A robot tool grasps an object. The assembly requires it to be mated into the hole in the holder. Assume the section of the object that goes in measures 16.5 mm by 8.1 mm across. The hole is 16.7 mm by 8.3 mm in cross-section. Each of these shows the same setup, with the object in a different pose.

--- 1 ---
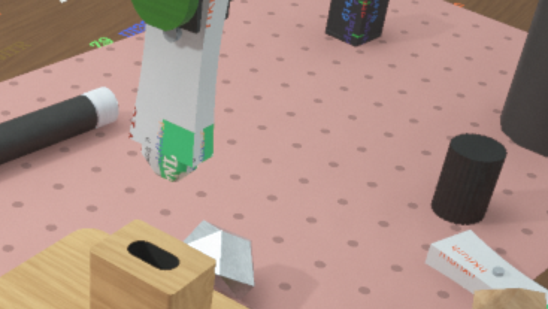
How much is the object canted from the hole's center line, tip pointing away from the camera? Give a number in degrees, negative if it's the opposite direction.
-3

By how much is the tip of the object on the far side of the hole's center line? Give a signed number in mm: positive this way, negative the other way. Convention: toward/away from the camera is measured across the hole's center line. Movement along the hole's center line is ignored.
2.6

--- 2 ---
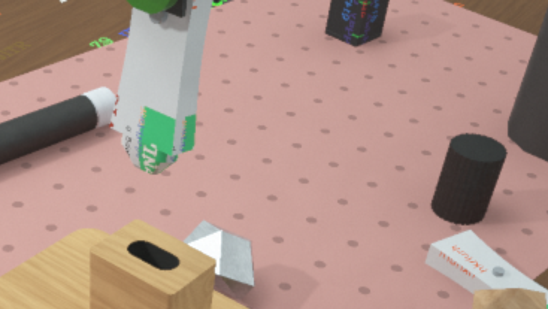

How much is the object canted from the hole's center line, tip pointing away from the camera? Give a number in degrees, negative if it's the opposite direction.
-9

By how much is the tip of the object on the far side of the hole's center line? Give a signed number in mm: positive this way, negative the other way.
-0.6

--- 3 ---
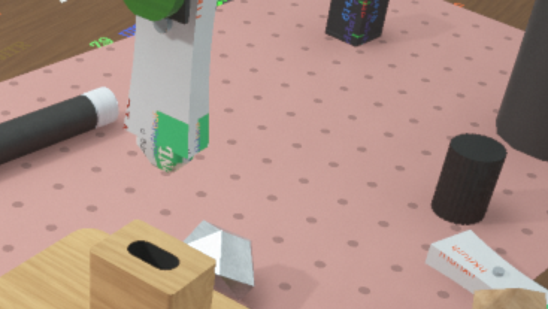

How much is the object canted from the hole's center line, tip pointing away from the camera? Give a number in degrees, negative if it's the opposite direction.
0

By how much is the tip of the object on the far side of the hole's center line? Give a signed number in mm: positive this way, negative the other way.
1.9

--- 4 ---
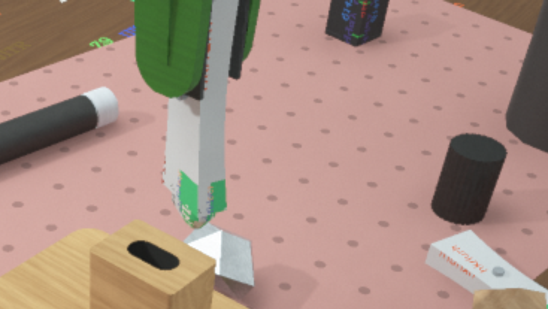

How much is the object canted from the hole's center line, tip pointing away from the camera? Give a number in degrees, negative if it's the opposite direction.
-3

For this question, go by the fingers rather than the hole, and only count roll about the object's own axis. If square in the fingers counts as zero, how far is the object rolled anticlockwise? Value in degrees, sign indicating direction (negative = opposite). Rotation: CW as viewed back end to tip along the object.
-24

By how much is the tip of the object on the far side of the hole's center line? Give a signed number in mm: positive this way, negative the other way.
6.6
